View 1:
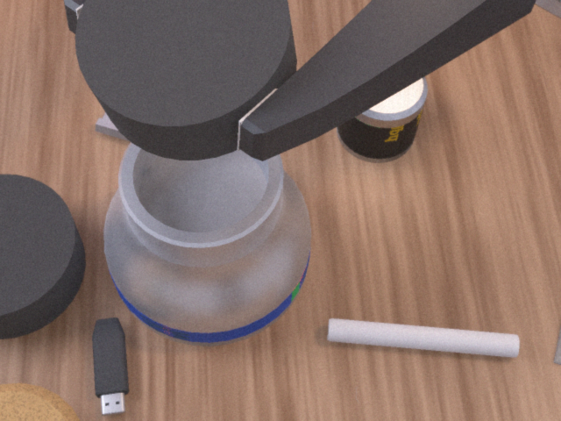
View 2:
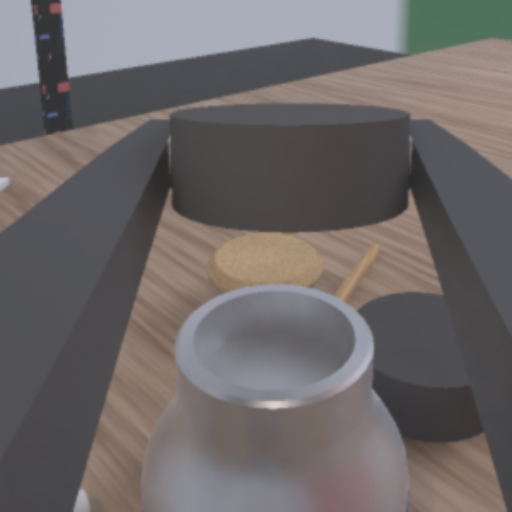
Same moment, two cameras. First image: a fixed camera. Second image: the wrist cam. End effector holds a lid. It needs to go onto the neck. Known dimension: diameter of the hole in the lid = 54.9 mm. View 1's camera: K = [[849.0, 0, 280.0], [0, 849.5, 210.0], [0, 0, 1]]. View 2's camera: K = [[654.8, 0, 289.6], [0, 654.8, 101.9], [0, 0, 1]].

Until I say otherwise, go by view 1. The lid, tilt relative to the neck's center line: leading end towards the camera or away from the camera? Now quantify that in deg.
away, 8 degrees

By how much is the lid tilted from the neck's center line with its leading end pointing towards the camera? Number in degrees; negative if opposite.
-8

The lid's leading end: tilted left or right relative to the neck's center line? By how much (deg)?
right, 8 degrees

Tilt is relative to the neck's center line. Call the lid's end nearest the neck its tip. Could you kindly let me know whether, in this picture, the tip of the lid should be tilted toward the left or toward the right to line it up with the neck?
The tip should be tilted toward the left.

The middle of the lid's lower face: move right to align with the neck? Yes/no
no

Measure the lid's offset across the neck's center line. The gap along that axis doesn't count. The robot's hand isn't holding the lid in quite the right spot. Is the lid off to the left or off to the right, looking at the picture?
It's off to the right.

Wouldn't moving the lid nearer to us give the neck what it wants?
Yes
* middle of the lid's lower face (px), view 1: (197, 69)
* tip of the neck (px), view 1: (201, 172)
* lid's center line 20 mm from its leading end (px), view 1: (183, 31)
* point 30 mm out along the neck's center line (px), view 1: (194, 119)
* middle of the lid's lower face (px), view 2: (290, 201)
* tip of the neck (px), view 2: (274, 334)
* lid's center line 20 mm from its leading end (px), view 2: (290, 120)
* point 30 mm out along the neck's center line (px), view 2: (273, 235)
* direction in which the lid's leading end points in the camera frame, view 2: [0.00, 1.00, 0.08]
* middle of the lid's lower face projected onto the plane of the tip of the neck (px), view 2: (290, 351)
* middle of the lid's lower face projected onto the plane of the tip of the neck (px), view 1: (205, 150)

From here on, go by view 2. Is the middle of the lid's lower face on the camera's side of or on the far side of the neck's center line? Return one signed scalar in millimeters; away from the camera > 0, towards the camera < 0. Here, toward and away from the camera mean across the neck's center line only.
-7.4

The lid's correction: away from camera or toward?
Away from the camera.
